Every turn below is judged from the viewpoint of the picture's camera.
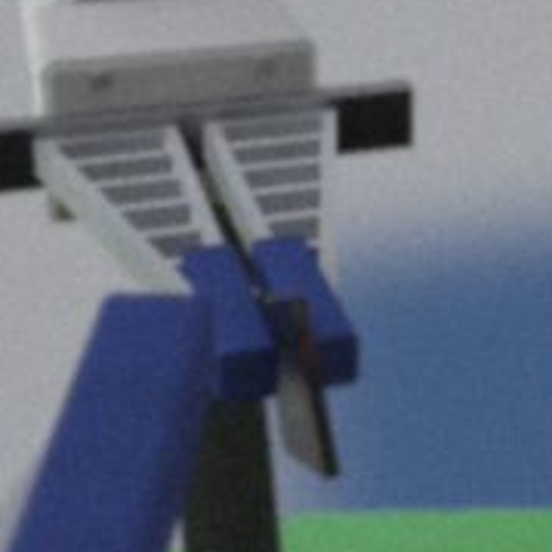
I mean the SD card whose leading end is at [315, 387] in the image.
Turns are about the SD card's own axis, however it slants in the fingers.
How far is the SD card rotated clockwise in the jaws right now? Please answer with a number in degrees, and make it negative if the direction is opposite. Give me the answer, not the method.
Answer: -6
